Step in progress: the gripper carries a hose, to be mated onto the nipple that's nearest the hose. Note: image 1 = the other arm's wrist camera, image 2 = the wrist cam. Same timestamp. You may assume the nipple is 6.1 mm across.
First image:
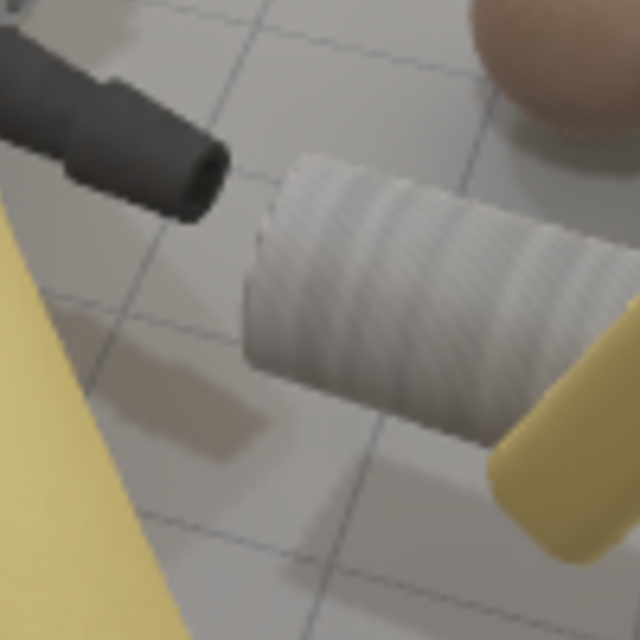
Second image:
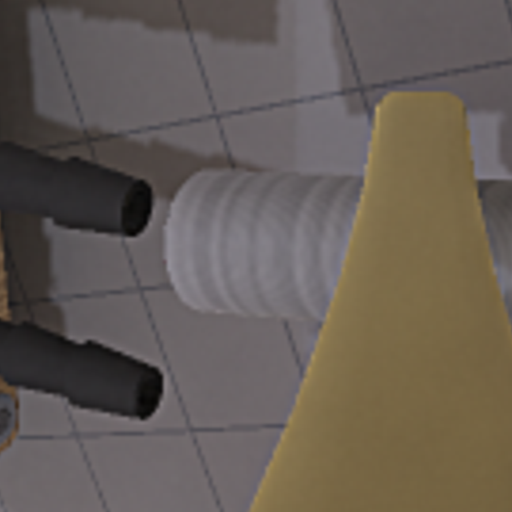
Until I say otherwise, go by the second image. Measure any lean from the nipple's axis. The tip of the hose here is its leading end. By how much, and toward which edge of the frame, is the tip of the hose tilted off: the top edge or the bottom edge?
8° toward the bottom edge
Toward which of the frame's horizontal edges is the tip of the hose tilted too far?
Toward the bottom edge
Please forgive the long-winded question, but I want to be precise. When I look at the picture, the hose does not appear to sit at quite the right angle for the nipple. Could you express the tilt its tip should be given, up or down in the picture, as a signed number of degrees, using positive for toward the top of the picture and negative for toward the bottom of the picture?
+8°
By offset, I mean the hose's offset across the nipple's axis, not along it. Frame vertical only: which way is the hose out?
Toward the bottom
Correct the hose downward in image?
No
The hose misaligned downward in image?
Yes
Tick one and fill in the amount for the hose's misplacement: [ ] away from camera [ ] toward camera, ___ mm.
Away from camera, 1.5 mm
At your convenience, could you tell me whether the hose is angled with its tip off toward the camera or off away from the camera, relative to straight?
Away
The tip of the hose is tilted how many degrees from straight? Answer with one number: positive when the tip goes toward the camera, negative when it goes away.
-7°
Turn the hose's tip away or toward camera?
toward
